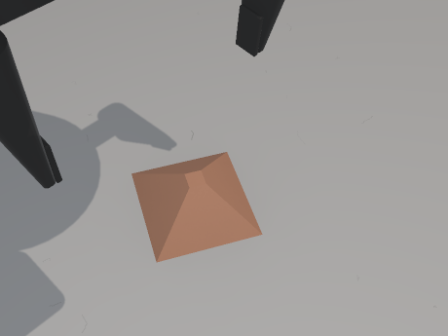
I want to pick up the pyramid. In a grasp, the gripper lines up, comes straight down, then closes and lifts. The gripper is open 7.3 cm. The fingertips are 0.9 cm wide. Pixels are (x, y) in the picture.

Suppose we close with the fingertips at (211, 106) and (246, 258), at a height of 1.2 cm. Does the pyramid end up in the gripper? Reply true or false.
false
